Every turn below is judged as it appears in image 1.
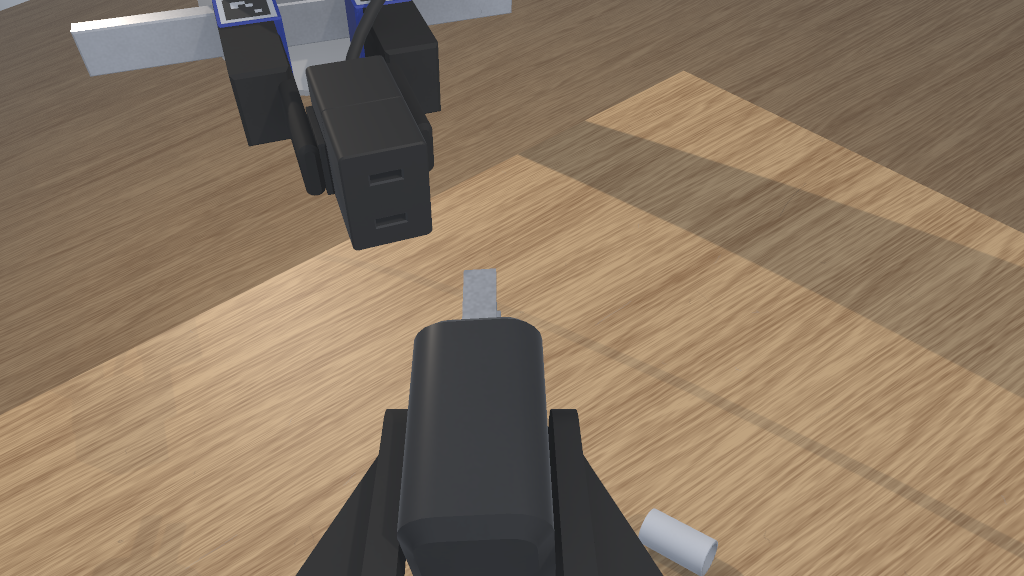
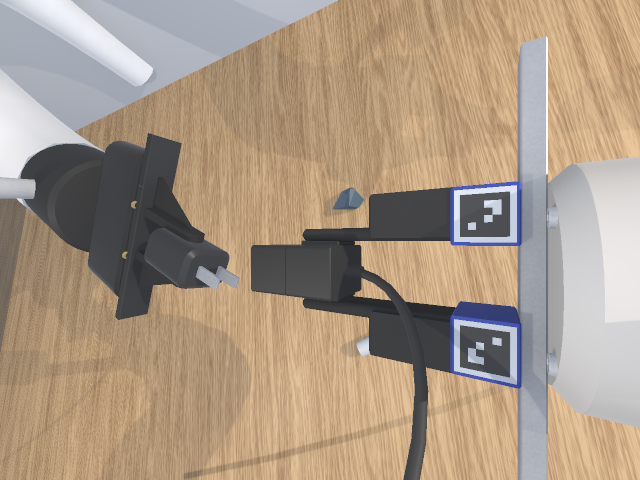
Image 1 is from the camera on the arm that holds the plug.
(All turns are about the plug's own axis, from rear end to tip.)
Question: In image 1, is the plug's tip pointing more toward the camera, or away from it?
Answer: Away
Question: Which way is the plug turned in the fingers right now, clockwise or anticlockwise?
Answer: Anticlockwise
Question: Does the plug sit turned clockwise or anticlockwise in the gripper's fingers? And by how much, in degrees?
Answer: 5.5 deg anticlockwise
